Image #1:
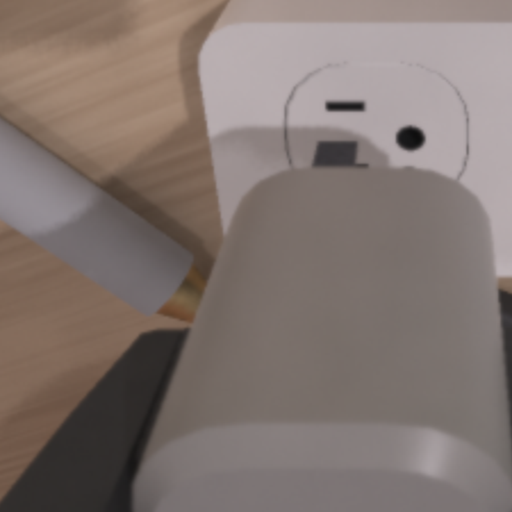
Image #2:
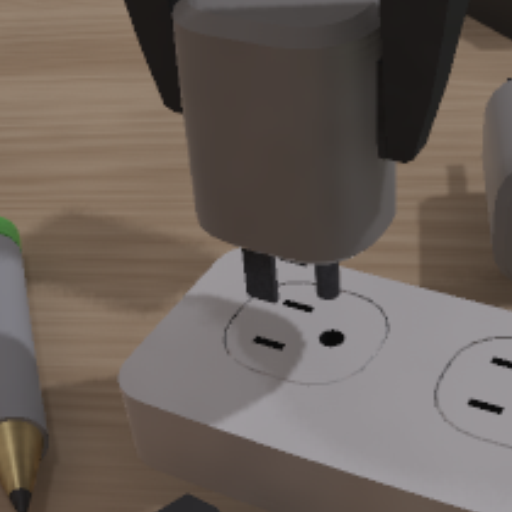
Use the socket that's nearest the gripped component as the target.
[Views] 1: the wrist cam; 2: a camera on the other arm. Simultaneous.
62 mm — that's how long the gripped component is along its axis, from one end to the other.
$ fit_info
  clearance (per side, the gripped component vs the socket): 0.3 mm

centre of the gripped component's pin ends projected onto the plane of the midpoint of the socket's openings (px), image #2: [305, 331]
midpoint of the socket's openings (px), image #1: [376, 138]
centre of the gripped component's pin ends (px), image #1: [372, 176]
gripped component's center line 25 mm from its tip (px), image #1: [358, 283]
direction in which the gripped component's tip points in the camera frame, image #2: [-0.06, 0.80, 0.60]
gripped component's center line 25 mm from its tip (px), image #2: [293, 178]
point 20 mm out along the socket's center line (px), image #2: [299, 250]
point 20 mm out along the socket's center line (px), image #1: [367, 208]
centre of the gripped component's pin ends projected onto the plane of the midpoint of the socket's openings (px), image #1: [377, 139]
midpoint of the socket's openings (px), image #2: [305, 330]
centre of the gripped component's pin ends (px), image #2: [301, 286]

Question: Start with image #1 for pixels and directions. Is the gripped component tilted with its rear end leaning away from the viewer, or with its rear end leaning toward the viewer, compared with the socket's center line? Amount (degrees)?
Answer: 0°
